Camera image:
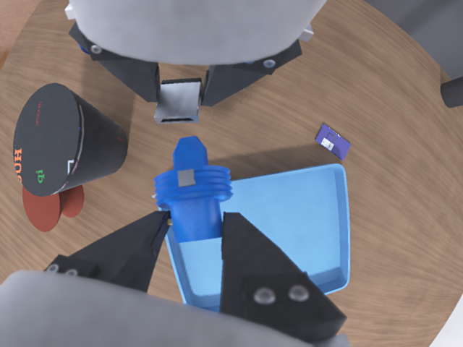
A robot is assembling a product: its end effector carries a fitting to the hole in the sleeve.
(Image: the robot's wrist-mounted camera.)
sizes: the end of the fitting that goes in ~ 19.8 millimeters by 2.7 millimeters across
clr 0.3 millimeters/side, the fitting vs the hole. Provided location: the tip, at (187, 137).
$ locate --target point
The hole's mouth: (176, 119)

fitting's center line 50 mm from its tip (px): (197, 225)
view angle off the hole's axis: 60 degrees
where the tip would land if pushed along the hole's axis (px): (189, 122)
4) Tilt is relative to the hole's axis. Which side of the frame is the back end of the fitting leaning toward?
Right
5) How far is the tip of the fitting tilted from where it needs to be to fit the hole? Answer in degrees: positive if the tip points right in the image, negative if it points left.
-9°
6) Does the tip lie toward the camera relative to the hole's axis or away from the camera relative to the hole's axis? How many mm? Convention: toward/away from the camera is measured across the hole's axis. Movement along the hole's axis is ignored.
away, 1.3 mm
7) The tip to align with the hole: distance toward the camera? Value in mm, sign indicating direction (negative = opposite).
1.3
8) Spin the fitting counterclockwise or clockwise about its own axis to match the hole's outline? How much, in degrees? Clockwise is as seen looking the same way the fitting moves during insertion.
0 degrees
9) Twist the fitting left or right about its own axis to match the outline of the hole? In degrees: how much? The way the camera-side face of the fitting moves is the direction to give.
0 degrees
